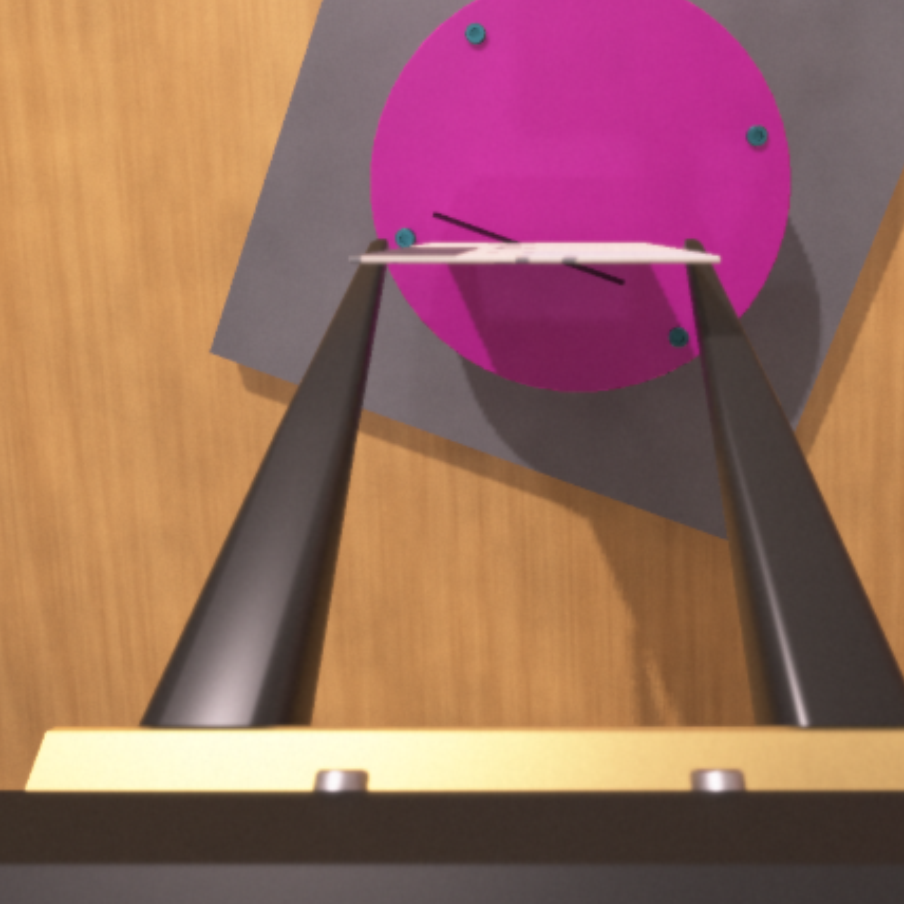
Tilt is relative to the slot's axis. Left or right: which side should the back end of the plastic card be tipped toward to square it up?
Left
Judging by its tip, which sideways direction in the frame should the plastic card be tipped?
Right
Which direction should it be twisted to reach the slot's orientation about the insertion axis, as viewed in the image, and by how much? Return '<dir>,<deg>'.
clockwise,20
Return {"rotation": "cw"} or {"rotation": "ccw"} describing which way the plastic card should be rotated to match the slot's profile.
{"rotation": "cw"}
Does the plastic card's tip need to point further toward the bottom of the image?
No
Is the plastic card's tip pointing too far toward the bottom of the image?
Yes
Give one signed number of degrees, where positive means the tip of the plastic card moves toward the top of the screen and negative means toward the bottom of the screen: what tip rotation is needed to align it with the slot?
6
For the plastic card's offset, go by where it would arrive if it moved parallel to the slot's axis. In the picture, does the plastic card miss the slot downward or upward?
It misses upward in the picture.
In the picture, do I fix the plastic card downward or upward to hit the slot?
Fix it downward in the picture.
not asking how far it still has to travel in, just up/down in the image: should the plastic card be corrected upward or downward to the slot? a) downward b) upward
a
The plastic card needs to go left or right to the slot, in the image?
Left
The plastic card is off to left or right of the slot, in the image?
Right
